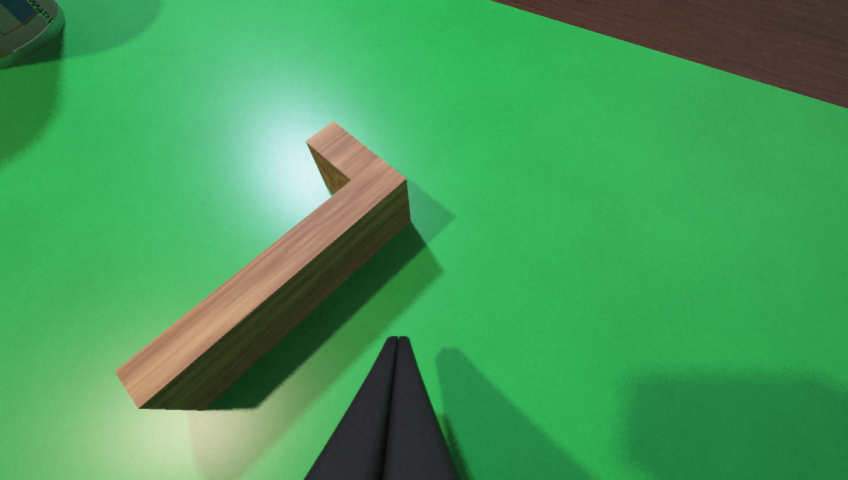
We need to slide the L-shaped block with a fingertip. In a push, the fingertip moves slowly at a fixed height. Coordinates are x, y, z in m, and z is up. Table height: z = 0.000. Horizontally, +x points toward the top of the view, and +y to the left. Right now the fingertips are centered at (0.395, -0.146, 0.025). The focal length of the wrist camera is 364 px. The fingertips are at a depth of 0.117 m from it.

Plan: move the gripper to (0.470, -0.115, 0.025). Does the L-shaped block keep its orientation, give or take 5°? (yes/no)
no

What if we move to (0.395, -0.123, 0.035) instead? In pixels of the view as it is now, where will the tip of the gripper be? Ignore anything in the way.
(318, 336)

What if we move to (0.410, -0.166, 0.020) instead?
(457, 300)
